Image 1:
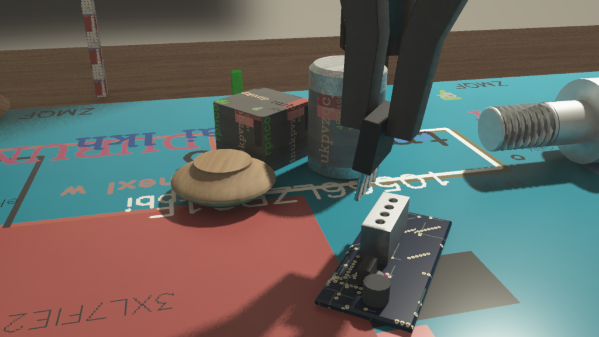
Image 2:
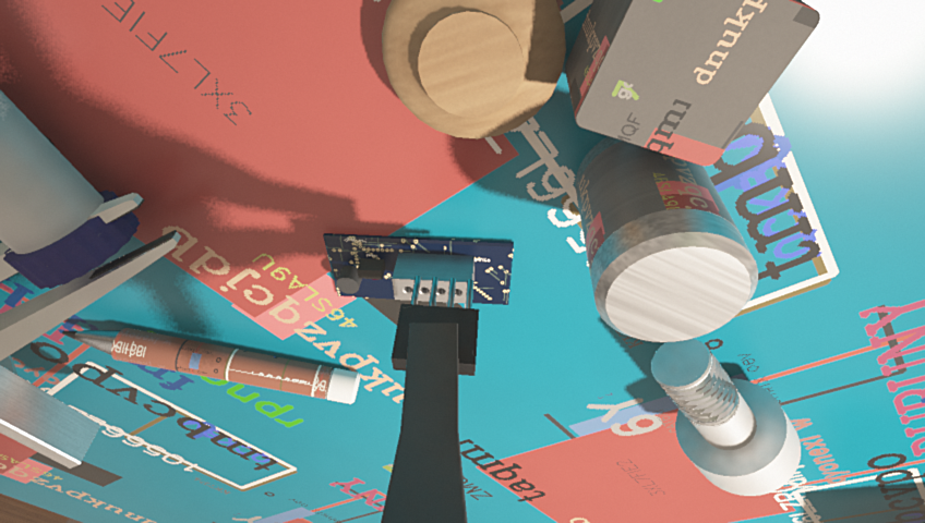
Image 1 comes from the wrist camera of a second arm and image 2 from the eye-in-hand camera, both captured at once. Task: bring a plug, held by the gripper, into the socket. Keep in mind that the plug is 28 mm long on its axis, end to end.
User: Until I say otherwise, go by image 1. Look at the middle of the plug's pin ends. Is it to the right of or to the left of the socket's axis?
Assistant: Left
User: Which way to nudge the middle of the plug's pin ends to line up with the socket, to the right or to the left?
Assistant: Right
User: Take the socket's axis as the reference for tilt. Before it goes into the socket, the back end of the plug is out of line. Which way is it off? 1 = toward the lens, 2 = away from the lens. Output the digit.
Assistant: 1
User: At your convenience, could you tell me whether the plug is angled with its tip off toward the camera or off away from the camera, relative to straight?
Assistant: Away
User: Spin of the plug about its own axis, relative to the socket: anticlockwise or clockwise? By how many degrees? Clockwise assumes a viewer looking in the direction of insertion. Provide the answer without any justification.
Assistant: 2 degrees clockwise
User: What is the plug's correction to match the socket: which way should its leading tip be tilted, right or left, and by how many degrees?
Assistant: Right, 8 degrees
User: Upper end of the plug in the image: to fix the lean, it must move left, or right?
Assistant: left
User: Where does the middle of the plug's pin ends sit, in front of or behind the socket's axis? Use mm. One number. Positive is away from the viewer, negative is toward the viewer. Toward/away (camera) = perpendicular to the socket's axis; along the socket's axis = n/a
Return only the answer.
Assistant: 6.3
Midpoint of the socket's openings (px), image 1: [386, 210]
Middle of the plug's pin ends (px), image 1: [365, 190]
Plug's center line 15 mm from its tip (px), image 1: [374, 150]
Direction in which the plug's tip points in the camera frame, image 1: [-0.14, 0.87, 0.48]
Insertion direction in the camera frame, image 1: [0.00, 0.91, 0.42]
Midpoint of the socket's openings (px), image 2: [432, 291]
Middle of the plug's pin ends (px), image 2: [444, 279]
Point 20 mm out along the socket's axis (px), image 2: [424, 342]
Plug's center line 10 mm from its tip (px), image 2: [440, 308]
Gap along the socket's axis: 3.5 mm
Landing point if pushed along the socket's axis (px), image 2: [445, 271]
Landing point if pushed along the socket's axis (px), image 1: [364, 199]
